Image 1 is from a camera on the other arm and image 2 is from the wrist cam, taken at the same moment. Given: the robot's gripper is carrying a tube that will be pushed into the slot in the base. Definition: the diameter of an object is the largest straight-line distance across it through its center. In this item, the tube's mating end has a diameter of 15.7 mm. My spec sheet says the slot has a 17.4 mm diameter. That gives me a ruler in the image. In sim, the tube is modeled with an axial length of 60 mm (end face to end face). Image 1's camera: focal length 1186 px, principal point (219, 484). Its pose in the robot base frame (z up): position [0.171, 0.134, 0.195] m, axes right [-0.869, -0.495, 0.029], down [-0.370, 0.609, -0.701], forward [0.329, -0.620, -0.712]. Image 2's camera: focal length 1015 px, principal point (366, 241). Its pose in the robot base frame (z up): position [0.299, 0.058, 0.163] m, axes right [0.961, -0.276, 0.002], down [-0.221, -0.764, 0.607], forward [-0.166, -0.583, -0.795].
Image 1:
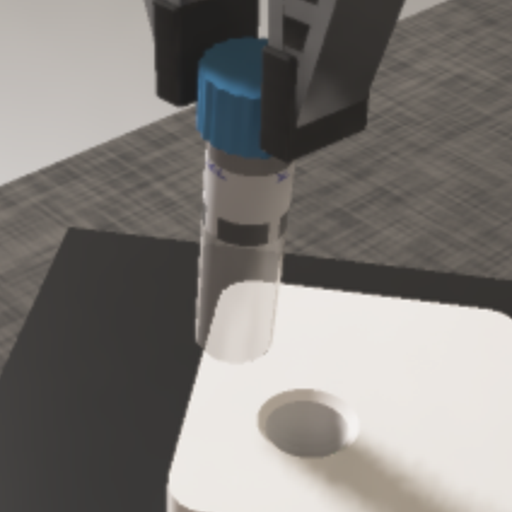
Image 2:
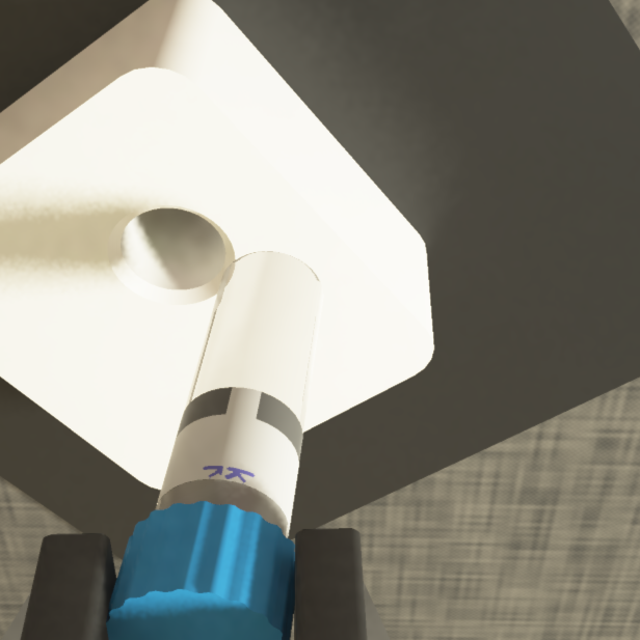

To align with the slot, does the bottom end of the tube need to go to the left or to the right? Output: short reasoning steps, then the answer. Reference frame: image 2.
Tip at (272, 288), slot at (171, 257)
Gap along the axis ≈ 13.3 mm
Pushed straight in, it lands at (278, 235)
Its miss has a component of 101.5 px to the right
Scale that way ≈ 6.15 px/mm
Offset = 101.5 / 6.15 = 16.5 mm
Answer: left

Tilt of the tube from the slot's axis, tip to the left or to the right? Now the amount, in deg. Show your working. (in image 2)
Tip at (272, 288)
50 mm back along its center line: (212, 565)
If it were straight, that would be at (241, 571)
The difference has a component of 29.2 px to the left
At about 8.87 px/mm, that's 29.2 / 8.87 = 3.3 mm
Its rear end leans asin(3.3 / 50) = 4° that way, so its tip points to the right
Answer: right, 4°

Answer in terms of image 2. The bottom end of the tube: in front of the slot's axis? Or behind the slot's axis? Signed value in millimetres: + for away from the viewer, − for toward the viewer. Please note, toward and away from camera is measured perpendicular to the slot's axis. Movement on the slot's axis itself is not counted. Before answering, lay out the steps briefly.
Image 2: tip at (272, 288), slot at (171, 257)
Image 1: tip at (233, 339), slot at (307, 422)
Let g be the gap along the axis, d the offset away from image 2's camera, and s the offset to the right in image 2
s ≈ 16.5 mm
In image 2 it looks 1.2 mm out along the axis: 0.64 g + 0.77 d - 0.06 s = 1.2
In image 1 it looks -16.7 mm across the axis (right is positive): 0.78 d - 0.63 s = -16.7
Solving: g = 13.1 mm, d = -8.1 mm
Answer: -8.1
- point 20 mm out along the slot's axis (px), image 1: (316, 345)
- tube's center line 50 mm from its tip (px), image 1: (253, 120)
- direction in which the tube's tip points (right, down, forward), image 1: [-0.06, 0.66, 0.75]
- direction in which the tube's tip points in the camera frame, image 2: [0.06, -0.59, 0.81]
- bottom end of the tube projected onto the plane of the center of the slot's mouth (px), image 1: (231, 389)

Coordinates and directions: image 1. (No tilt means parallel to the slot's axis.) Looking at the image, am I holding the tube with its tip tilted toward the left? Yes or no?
Yes

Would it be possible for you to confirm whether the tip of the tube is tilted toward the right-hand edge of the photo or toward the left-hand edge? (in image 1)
It is tilted toward the left-hand edge.

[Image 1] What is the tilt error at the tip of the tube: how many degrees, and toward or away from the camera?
3° away from the camera

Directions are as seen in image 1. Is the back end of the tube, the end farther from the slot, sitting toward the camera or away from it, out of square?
Toward the camera
